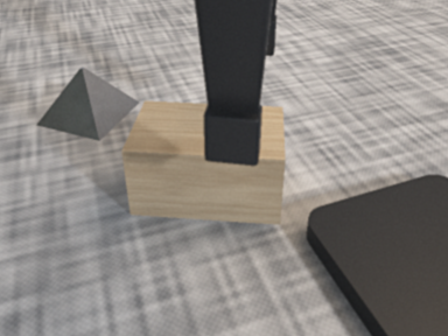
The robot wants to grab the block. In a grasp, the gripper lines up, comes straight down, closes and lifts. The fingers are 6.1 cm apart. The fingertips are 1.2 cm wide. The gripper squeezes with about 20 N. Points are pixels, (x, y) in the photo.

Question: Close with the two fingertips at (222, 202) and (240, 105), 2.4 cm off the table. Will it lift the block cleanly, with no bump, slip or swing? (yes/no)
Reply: yes
